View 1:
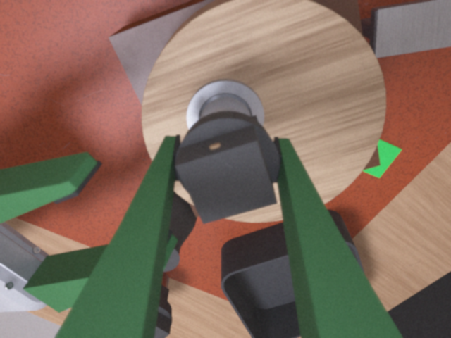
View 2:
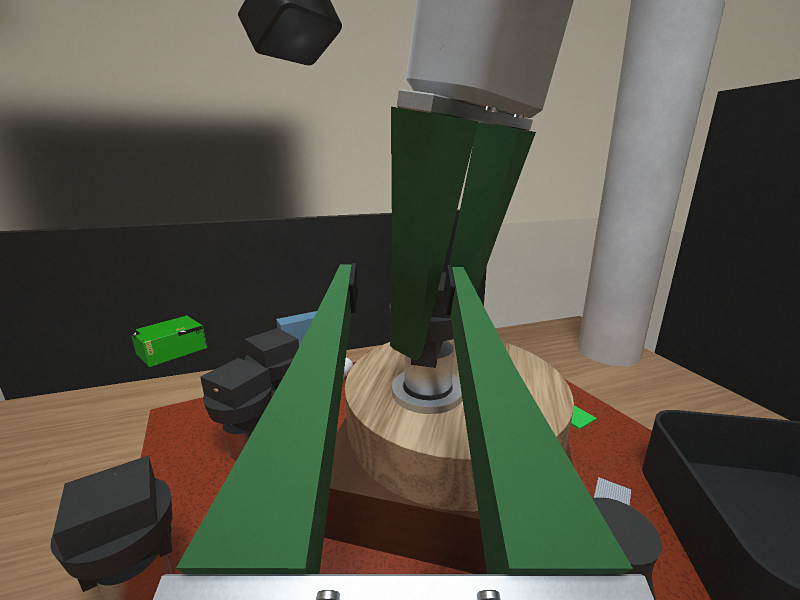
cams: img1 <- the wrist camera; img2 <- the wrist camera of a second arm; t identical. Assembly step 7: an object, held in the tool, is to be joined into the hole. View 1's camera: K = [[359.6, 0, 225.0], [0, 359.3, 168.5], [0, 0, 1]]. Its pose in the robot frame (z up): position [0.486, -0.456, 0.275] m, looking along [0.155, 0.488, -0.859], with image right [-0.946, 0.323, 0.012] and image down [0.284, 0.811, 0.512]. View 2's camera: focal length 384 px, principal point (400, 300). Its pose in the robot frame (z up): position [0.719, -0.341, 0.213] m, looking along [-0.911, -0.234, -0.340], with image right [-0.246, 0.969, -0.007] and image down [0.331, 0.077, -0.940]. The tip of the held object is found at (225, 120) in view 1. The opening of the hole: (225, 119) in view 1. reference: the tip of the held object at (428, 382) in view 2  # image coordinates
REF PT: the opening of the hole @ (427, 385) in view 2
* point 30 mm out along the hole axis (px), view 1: (226, 142)
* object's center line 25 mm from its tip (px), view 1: (226, 139)
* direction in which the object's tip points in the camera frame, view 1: [-0.01, -0.52, 0.86]
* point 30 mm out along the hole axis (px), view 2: (428, 342)
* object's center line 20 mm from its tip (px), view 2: (428, 354)
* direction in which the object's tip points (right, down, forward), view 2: [0.00, 0.94, 0.34]
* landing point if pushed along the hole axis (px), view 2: (428, 385)
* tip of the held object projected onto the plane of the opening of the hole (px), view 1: (225, 119)

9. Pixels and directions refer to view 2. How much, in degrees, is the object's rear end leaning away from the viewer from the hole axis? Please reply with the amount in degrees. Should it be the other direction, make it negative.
0.0

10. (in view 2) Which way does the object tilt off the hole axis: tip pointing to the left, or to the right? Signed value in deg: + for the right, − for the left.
-0.3

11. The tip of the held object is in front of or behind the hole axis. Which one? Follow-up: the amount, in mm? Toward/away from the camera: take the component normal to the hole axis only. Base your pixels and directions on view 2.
0.0 mm

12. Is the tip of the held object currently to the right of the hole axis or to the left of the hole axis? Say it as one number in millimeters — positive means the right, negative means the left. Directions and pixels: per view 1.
0.1
